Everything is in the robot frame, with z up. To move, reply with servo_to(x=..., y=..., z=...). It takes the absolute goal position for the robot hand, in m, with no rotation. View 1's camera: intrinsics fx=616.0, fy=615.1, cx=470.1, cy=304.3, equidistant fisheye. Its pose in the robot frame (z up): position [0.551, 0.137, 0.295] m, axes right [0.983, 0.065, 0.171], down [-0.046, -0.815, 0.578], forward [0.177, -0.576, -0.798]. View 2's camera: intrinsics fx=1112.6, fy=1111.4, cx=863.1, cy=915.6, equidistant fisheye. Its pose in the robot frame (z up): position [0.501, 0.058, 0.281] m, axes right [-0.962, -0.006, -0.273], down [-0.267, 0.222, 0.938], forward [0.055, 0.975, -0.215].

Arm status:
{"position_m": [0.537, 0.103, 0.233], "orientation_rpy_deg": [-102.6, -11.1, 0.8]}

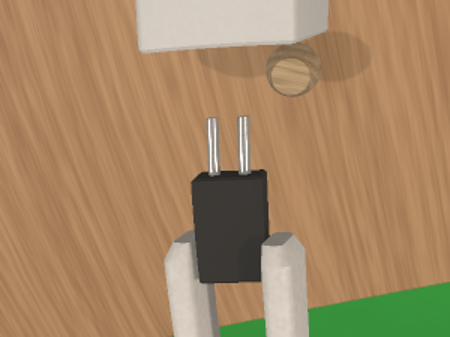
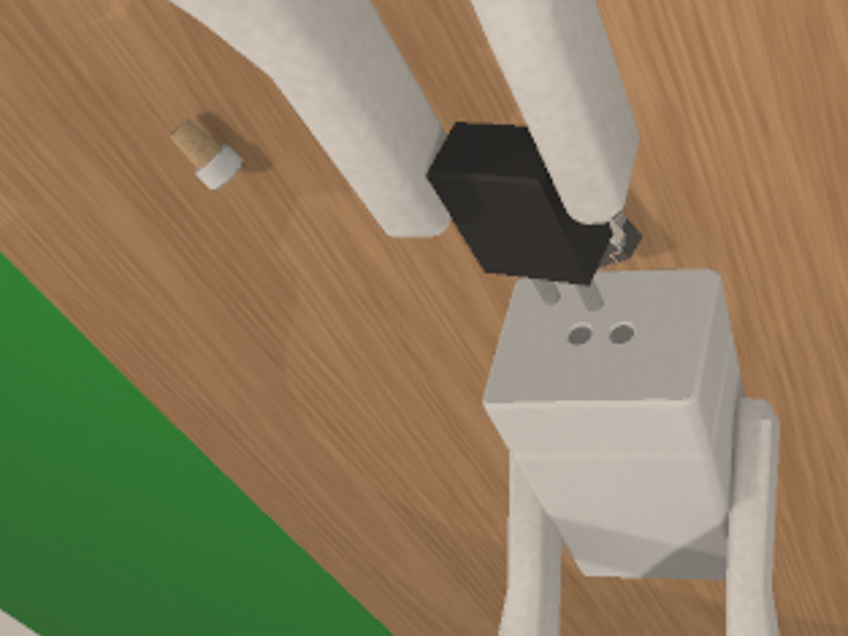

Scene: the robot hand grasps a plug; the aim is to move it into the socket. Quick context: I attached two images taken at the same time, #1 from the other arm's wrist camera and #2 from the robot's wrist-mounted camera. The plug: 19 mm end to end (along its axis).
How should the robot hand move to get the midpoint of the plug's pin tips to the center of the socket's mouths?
servo_to(x=0.538, y=0.111, z=0.229)
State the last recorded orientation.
[-102.6, -11.1, 0.8]
